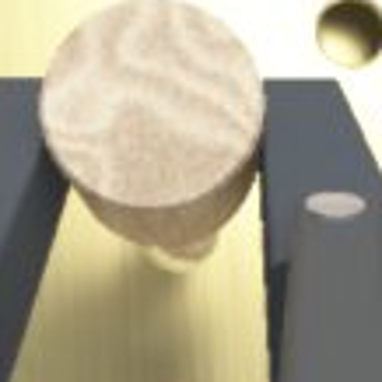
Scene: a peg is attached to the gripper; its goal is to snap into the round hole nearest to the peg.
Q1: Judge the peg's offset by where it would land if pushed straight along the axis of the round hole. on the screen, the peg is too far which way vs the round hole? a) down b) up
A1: a
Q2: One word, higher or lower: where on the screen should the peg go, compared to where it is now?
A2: higher
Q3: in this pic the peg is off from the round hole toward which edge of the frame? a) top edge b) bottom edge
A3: b
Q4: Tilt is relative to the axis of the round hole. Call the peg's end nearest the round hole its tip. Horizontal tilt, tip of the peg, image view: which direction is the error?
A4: Right
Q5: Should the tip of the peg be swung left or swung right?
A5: It should be swung left.
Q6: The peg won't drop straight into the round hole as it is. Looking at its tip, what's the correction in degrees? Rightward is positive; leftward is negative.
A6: -5°
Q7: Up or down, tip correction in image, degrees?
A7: Up 4°
